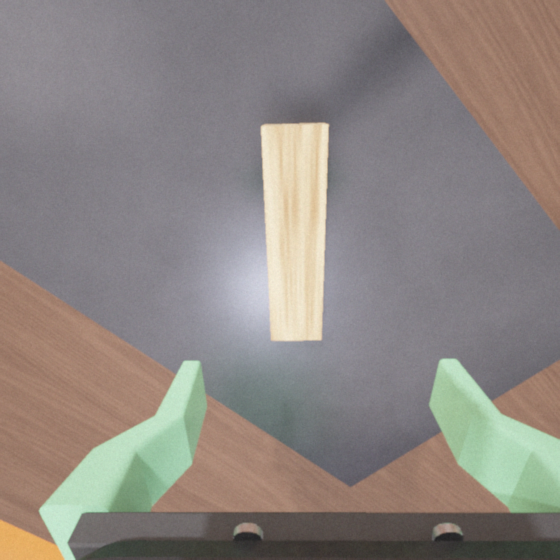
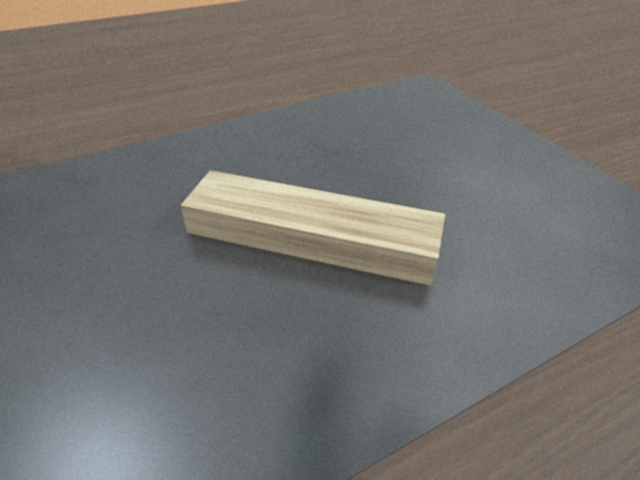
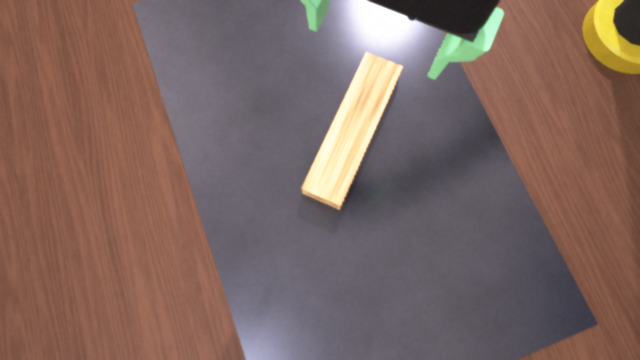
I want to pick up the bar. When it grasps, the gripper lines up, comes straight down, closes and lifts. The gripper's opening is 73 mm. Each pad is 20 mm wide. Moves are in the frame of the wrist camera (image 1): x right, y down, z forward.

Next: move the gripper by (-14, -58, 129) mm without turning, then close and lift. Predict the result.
It's held firmly, and lifts cleanly.

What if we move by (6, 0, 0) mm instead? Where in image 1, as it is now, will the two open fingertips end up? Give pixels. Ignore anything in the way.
(224, 385) and (454, 384)

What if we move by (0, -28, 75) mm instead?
(234, 290) and (371, 289)

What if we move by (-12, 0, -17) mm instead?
(146, 404) and (417, 403)
